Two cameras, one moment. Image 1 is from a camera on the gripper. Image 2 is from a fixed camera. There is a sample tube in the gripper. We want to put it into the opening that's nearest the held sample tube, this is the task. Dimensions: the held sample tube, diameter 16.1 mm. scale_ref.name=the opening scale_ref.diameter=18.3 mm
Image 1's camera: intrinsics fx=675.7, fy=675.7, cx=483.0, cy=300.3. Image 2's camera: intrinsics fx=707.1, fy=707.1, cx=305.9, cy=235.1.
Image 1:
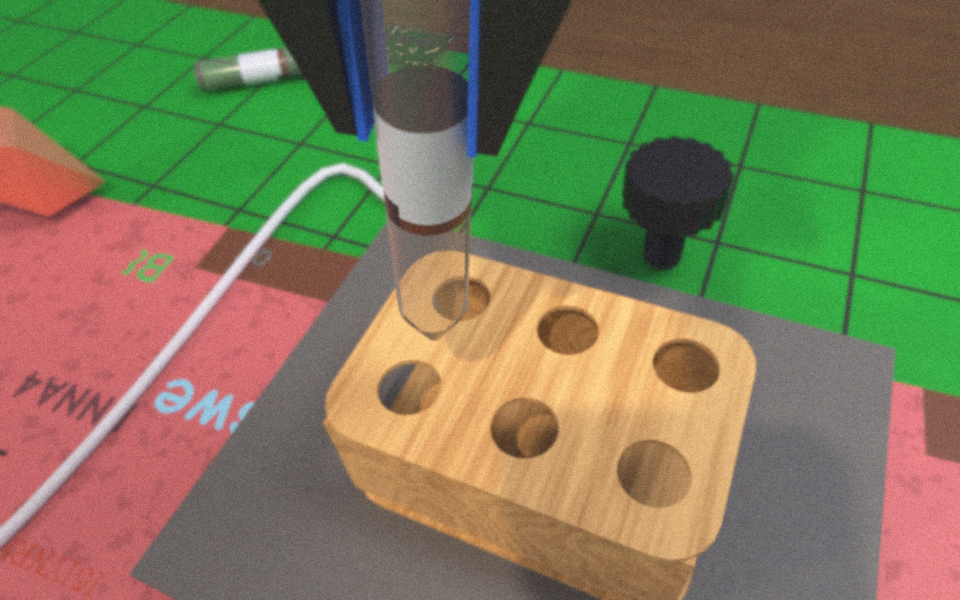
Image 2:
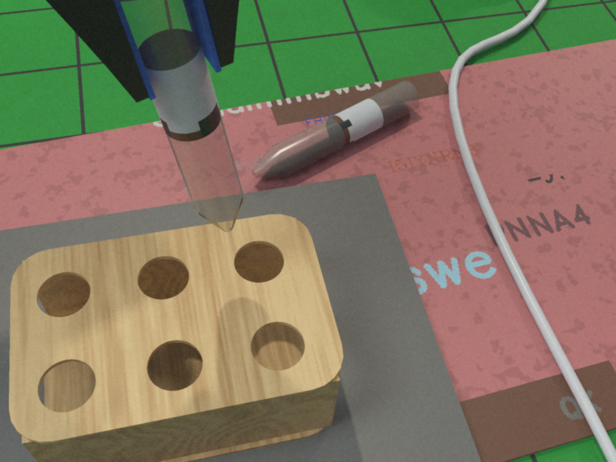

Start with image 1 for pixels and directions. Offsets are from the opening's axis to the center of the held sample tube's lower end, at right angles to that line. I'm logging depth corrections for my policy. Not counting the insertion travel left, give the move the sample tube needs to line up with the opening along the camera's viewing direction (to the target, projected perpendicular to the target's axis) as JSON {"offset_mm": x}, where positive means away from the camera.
{"offset_mm": 5}
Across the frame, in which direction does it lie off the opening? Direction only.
right
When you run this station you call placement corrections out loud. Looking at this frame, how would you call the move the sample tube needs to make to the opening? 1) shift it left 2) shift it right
1
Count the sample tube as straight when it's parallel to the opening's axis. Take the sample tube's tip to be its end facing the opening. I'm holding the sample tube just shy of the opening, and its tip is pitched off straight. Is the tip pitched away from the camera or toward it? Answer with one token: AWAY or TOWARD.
AWAY
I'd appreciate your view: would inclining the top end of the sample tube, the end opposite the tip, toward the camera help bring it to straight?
No
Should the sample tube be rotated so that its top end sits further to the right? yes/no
no
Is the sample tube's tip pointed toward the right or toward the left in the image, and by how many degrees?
Toward the left, 4°
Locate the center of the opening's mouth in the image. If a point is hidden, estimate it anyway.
[409, 386]
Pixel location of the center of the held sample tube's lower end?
[434, 334]
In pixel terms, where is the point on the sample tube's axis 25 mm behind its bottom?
[431, 275]
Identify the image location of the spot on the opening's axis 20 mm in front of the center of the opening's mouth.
[397, 345]
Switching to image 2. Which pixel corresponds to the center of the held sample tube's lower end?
[227, 227]
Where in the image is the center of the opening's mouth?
[259, 261]
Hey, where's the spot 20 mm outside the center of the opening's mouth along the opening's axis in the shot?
[258, 229]
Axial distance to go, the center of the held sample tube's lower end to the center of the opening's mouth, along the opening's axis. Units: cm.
2.7 cm
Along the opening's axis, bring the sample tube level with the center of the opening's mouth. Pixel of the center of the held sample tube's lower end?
[231, 271]
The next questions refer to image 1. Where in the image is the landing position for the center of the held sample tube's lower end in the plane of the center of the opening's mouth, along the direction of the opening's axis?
[446, 392]
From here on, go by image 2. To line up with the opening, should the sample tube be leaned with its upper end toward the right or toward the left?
Its upper end should be leaned toward the right.
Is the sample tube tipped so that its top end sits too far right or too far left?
left
